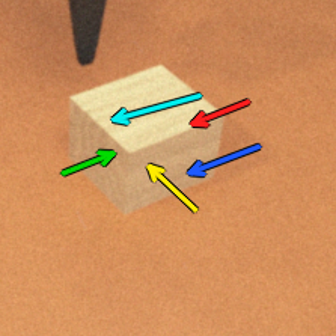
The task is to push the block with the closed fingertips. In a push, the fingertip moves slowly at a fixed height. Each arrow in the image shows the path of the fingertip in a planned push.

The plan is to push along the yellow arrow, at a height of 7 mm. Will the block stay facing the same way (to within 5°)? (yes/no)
yes
